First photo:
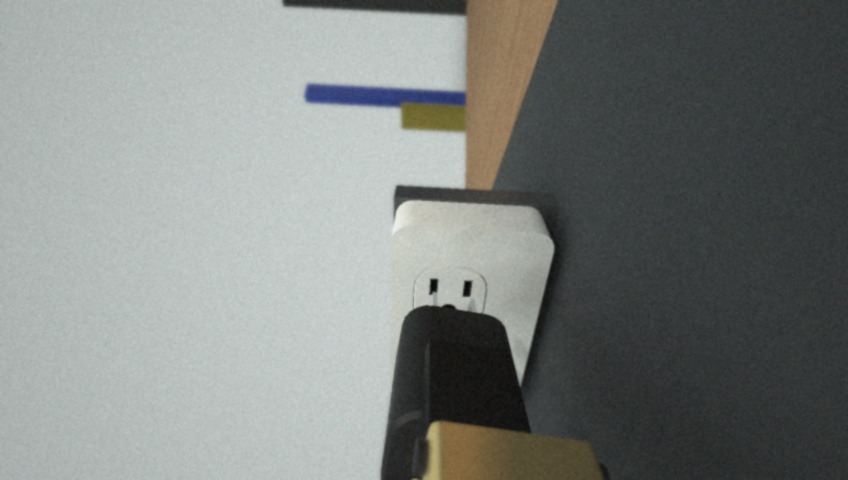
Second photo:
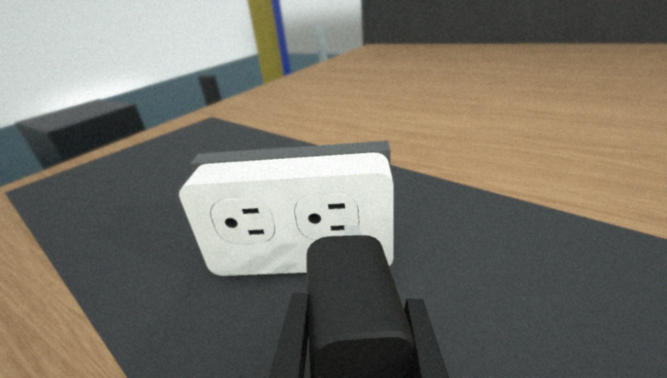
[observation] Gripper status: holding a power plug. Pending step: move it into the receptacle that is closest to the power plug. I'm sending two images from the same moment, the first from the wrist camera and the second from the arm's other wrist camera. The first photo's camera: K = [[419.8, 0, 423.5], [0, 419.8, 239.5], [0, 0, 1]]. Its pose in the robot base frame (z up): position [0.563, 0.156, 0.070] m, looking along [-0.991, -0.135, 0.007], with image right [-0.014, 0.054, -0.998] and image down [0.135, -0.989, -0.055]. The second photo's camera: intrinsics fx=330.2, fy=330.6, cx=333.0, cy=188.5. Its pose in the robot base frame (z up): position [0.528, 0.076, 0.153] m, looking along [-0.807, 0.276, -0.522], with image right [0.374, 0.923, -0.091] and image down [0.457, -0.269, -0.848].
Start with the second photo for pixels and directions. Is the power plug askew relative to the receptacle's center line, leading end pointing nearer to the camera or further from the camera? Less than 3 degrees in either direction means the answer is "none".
none
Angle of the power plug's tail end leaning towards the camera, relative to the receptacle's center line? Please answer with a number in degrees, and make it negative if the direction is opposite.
1
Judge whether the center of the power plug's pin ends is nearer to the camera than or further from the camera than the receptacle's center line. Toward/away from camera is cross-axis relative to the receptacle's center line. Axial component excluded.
nearer
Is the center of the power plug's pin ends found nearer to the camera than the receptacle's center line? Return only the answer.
yes
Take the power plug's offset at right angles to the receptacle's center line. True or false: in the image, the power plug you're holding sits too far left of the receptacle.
False
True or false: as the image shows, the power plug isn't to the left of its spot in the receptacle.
True
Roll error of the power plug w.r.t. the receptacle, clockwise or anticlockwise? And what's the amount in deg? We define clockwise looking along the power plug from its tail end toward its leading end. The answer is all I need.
clockwise, 7 degrees
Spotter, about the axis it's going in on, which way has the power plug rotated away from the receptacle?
Clockwise
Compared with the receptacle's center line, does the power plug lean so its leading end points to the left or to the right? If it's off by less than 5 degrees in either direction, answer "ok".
left
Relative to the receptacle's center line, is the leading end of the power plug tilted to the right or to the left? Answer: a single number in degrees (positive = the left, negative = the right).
8
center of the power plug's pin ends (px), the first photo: (449, 315)
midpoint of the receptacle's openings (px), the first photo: (449, 298)
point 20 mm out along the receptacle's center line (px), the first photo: (450, 336)
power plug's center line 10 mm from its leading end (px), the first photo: (449, 333)
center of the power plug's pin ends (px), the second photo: (338, 238)
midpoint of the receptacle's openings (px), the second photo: (326, 217)
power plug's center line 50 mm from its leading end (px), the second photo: (357, 345)
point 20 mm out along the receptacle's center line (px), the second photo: (324, 246)
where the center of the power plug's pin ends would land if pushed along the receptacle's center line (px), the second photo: (339, 215)
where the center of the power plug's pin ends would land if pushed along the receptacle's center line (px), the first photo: (448, 285)
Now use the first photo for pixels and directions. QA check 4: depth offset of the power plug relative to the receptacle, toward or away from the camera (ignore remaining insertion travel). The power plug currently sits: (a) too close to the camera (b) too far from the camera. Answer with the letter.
a
